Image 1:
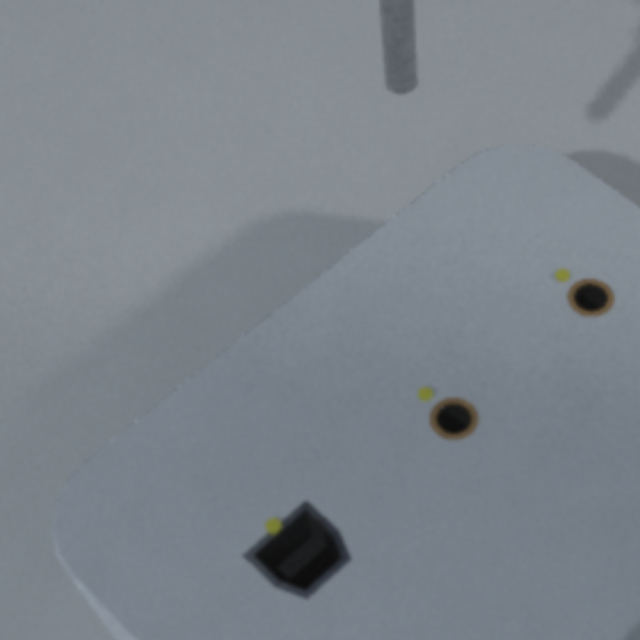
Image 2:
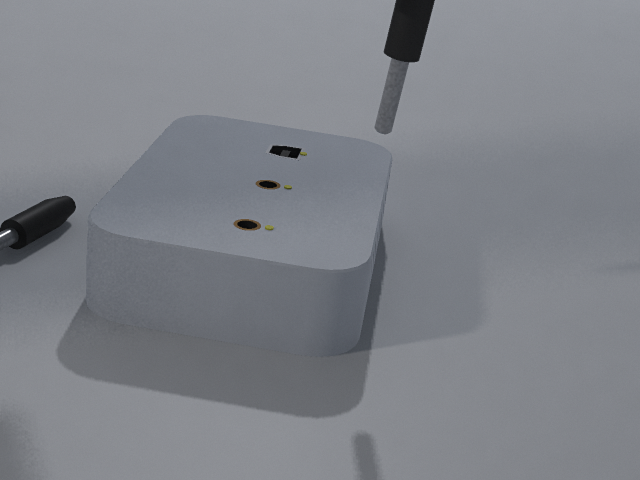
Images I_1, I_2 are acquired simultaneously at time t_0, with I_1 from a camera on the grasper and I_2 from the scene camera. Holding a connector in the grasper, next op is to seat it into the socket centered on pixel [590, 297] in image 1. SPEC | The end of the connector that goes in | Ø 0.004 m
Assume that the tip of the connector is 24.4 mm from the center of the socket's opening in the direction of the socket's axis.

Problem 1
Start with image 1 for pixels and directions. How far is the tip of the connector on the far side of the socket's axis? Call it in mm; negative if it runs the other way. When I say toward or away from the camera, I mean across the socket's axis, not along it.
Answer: 11.4
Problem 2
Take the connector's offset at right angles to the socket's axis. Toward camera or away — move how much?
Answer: 11.4 mm toward the camera.
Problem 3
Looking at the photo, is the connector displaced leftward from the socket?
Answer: Yes
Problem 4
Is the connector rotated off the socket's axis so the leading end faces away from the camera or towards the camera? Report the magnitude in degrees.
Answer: 6° towards
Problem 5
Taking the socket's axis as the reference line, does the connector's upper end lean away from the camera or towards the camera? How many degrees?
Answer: 6° away
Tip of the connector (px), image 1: (401, 87)
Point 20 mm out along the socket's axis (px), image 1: (609, 195)
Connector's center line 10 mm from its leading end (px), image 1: (397, 12)
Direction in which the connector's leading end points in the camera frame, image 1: [0.03, 0.53, 0.85]
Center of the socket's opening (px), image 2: (247, 224)
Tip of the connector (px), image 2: (382, 131)
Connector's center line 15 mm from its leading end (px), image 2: (398, 68)
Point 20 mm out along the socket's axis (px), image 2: (255, 142)
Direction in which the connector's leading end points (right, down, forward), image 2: [-0.20, 0.86, 0.48]
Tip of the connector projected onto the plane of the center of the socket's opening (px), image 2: (367, 230)
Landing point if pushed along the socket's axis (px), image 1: (407, 221)
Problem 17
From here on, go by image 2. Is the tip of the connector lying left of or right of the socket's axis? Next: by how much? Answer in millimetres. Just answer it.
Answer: 27.6 mm right
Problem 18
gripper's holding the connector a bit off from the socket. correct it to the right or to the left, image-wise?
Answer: to the left
